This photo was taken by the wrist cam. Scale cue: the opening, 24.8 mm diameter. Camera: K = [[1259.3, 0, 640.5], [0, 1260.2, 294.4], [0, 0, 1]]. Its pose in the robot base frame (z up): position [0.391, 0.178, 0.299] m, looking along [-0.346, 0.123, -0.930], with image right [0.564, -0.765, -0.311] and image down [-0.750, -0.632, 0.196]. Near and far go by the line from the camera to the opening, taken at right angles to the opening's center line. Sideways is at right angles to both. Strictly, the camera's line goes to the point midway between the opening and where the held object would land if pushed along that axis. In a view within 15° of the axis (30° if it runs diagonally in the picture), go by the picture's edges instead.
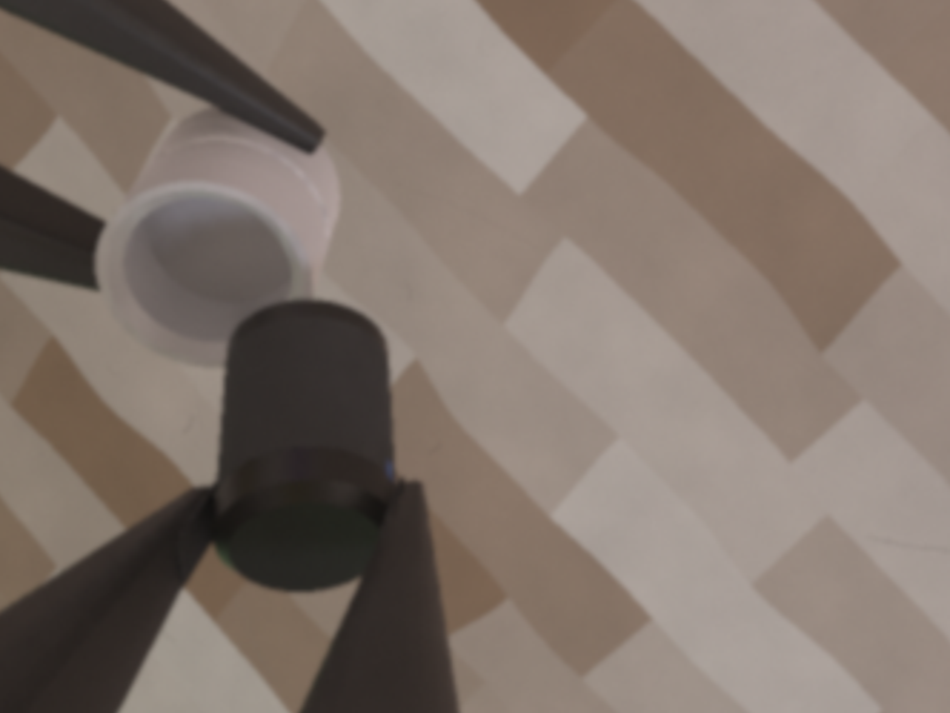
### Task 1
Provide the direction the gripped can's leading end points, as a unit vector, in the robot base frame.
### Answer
[0.16, 0.66, -0.74]
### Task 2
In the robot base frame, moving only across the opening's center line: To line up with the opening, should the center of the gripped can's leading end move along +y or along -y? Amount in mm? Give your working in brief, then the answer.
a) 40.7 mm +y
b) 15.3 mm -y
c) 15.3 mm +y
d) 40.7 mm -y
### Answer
Move right ≈ -17.4 mm, along [0.16, -0.87, -0.46]
Move to the far side ≈ -1.1 mm, along [-0.99, -0.14, -0.08]
y: -17.4 × -0.87 + -1.1 × -0.14 = 15.3 mm
Answer: c
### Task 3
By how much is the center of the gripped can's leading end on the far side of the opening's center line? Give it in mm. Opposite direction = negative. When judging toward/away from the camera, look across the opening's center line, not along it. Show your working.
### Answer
Leading end at [308, 346], opening at [205, 278]
Gap along the axis ≈ 7.3 mm
Pushed straight in, it lands at [315, 323]
Its miss has a component of 6.5 px to the far side
Scale that way ≈ 5.68 px/mm
Offset = 6.5 / 5.68 = 1.1 mm
Answer: 1.1
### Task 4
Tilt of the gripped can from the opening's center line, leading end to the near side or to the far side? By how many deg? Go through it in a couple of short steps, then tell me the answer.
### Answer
Leading end at [308, 346]
30 mm back along its center line: [307, 507]
If it were straight, that would be at [274, 464]
The difference has a component of 37.4 px to the far side
At about 6.25 px/mm, that's 37.4 / 6.25 = 6.0 mm
Its tail end leans asin(6.0 / 30) = 12° that way, so its leading end points to the near side
Answer: Near side, 12°
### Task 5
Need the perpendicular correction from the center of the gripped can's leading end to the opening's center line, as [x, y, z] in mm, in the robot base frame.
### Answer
[-1.7, 15.4, 8.2]
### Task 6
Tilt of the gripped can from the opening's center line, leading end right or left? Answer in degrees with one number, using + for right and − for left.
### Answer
-12
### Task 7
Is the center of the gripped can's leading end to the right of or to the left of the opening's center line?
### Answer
Right
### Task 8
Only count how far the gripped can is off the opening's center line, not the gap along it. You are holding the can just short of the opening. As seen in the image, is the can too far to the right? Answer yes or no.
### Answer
Yes
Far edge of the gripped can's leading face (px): [288, 389]
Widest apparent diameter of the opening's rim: 172 px
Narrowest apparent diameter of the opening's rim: 142 px
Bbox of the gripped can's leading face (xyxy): [241, 299, 374, 390]
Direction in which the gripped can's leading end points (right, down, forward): [-0.18, -0.68, 0.71]
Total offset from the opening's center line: 17.5 mm
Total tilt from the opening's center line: 17°
